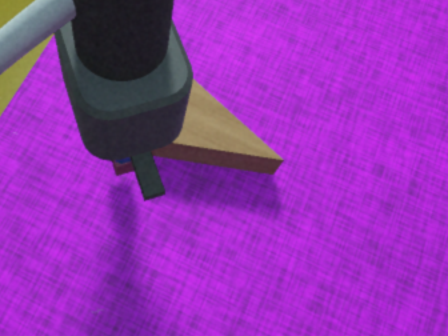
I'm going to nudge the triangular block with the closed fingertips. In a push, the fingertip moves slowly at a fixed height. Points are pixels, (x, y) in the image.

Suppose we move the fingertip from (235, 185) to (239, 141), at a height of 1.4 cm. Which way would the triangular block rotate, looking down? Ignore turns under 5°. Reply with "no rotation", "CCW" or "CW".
CCW
